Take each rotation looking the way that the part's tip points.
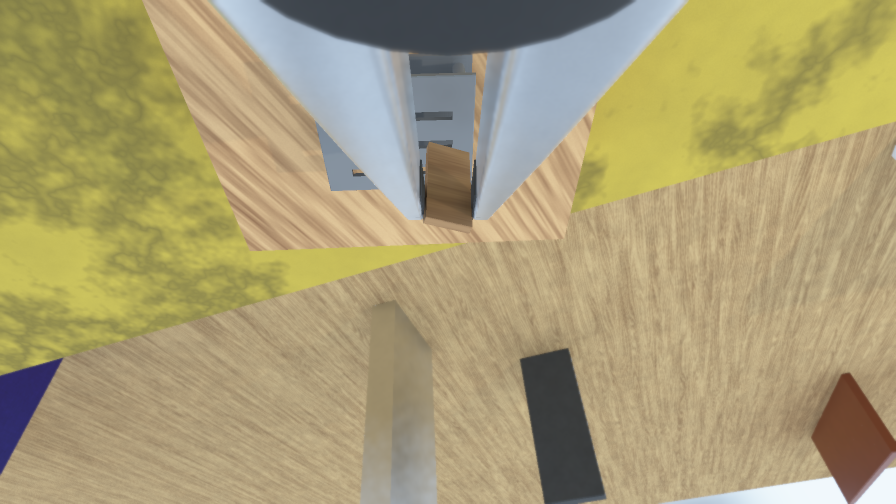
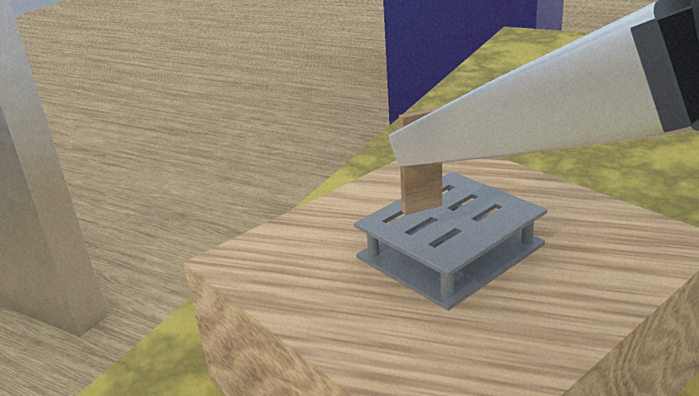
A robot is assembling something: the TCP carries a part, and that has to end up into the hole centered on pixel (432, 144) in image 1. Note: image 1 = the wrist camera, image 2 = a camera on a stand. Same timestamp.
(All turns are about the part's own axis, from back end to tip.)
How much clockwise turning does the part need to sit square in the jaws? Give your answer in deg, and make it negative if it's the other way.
-18
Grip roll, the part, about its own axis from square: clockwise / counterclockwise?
clockwise
